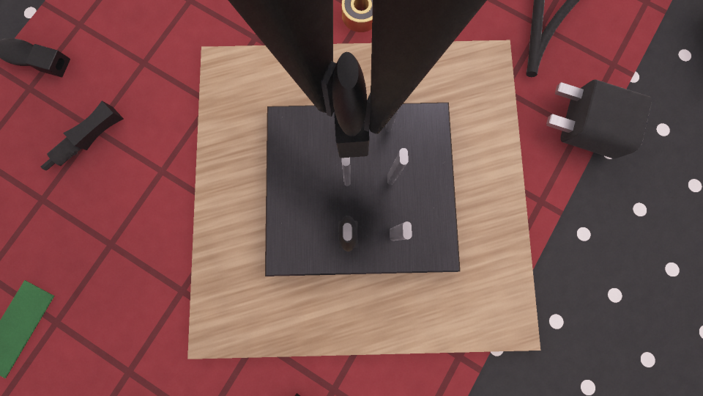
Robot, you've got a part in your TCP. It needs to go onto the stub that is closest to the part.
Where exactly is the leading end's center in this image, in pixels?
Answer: [352, 138]

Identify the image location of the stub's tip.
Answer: [345, 157]

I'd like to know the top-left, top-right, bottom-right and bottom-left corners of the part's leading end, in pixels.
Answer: [336, 120], [365, 118], [368, 156], [339, 158]

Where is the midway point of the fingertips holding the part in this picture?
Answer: [351, 114]

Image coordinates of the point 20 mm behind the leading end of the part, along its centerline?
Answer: [350, 115]

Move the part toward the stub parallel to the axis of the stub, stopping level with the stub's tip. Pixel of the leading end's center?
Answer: [352, 158]

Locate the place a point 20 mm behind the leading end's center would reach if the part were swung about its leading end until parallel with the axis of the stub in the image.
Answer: [352, 117]

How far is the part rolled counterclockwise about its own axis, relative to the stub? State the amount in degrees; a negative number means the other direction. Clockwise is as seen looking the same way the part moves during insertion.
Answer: 2.4

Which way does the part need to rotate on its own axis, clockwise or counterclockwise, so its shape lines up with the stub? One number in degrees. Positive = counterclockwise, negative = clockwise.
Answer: -2.4

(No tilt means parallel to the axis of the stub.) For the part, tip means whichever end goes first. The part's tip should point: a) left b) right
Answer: a

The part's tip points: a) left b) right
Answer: b

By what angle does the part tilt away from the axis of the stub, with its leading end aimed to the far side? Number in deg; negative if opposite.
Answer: -1.8

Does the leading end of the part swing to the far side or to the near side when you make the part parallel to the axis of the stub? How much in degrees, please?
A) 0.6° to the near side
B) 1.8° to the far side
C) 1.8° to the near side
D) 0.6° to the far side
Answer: B

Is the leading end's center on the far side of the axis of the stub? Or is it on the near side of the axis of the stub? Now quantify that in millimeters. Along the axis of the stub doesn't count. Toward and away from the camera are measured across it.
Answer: 0.4 mm to the near side

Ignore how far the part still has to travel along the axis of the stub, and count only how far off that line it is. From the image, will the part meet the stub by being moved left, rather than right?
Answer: Yes

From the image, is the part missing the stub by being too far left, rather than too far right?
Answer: No

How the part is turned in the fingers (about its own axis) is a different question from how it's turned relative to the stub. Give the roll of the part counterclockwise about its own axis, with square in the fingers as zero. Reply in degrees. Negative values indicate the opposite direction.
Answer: 26.8
